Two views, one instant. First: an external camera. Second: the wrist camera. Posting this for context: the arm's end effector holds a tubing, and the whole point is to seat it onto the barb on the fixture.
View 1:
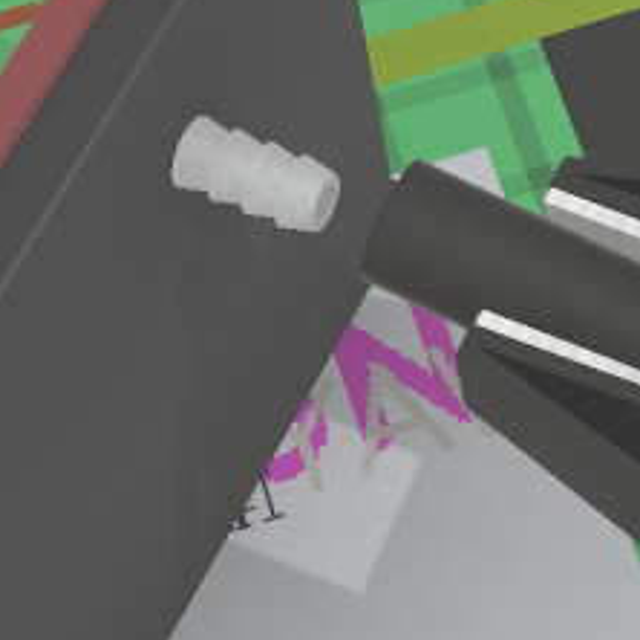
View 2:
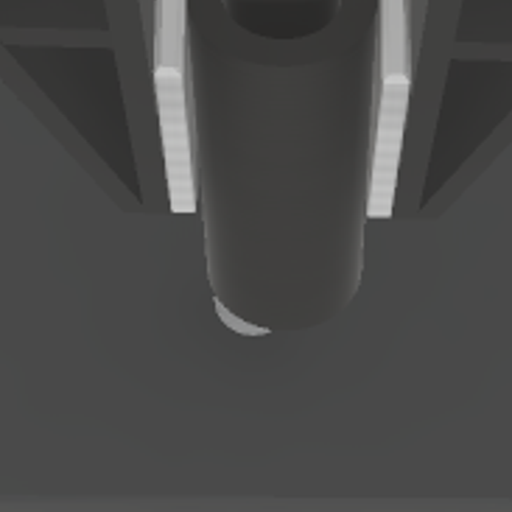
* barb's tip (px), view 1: (325, 203)
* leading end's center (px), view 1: (388, 218)
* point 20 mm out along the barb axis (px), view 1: (522, 279)
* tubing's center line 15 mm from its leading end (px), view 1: (540, 290)
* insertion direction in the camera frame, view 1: [-0.89, -0.32, 0.33]
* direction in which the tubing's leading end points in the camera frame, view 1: [-0.90, -0.41, 0.17]
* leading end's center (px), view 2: (284, 268)
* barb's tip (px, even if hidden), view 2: (251, 232)
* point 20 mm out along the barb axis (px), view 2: (247, 110)
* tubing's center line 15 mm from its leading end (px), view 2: (283, 142)
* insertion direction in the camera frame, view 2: [-0.09, 0.32, 0.94]
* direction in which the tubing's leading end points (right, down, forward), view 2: [-0.07, 0.50, 0.86]
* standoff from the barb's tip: 9 mm
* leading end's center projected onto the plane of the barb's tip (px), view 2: (284, 313)
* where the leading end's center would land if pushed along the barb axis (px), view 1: (302, 184)
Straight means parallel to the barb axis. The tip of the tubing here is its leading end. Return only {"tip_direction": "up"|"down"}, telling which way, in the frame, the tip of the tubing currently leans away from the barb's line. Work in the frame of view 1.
{"tip_direction": "up"}
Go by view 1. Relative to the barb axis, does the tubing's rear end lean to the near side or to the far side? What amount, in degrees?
far side, 10°
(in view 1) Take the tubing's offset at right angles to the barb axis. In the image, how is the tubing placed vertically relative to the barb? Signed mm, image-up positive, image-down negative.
+1 mm
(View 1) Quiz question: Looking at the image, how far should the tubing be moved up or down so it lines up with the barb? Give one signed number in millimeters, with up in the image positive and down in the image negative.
-1 mm
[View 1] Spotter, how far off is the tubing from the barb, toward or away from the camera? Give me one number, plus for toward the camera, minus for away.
+8 mm
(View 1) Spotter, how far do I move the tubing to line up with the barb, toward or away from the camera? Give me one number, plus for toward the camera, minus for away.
-8 mm
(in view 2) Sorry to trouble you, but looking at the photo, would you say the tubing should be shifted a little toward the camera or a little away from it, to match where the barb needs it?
away
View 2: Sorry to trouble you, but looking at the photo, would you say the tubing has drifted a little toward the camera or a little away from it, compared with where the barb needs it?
toward
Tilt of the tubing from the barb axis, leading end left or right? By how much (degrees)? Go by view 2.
right, 1°
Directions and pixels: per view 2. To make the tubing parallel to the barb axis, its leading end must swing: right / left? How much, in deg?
left, 1°
